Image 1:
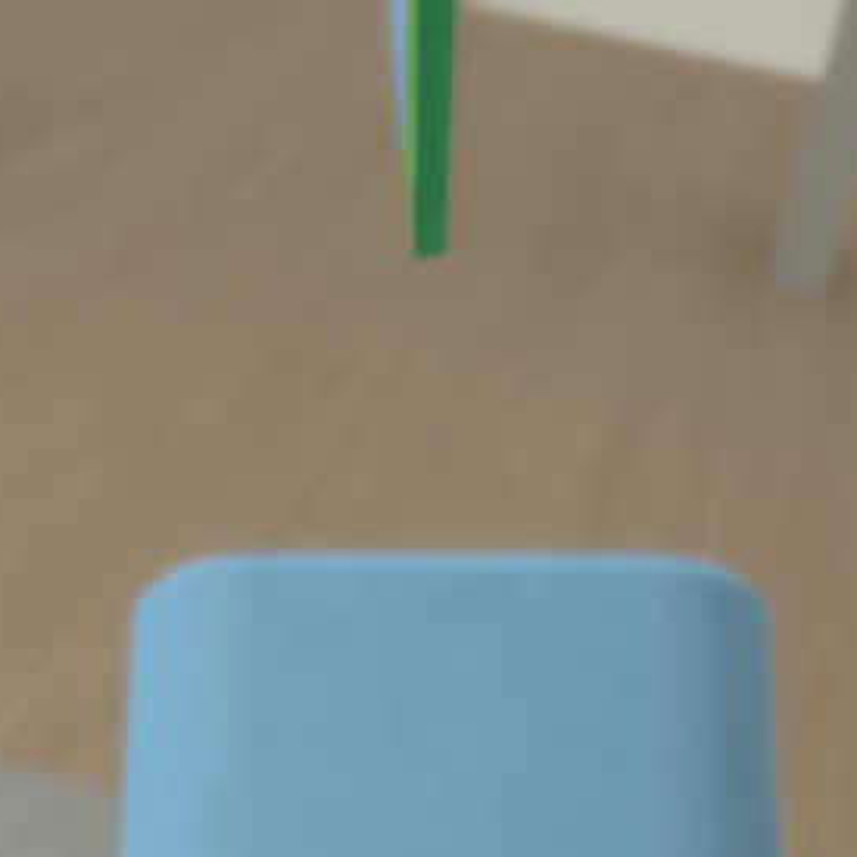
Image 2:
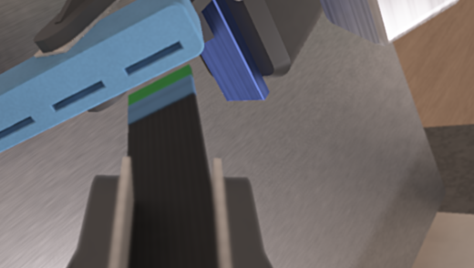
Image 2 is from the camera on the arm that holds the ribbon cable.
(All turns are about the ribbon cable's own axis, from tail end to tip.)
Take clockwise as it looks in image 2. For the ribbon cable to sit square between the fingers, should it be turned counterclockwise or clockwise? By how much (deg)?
Clockwise, 30°
